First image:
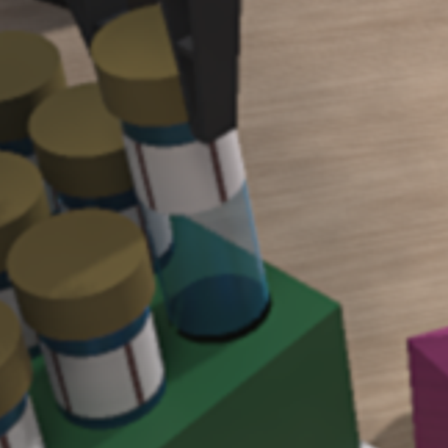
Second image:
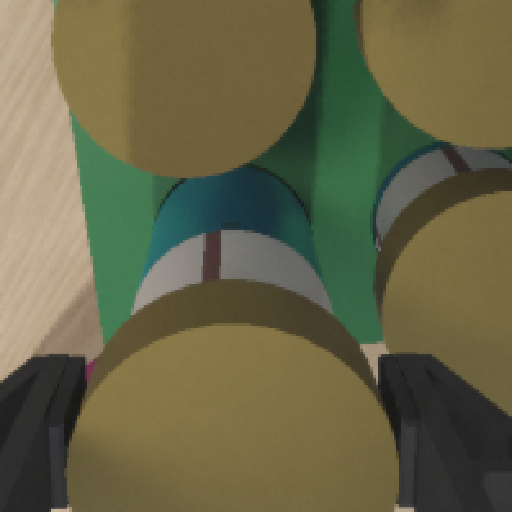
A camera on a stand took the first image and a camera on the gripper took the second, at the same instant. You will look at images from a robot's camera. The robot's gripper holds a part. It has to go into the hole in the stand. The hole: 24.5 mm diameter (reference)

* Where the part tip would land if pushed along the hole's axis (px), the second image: (232,239)
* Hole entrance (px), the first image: (219,308)
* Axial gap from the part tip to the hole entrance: 1.7 mm
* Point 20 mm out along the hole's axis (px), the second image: (226,280)
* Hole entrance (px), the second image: (232,240)
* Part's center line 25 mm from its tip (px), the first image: (200,224)
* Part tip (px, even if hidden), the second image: (231,242)
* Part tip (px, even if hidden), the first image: (218,304)
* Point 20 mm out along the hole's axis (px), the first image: (208,247)
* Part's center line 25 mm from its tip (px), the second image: (232,294)
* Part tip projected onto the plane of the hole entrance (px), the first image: (219,309)
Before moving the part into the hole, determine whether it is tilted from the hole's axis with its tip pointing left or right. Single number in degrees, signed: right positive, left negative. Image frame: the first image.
1
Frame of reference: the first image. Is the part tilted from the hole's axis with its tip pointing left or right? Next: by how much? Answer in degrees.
Right, 1°
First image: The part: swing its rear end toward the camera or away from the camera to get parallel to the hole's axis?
Toward
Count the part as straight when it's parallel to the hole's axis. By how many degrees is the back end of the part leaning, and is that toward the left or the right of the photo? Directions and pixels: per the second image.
2°, toward the right.
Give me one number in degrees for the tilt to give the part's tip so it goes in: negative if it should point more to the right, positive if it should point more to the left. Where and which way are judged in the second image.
-2°
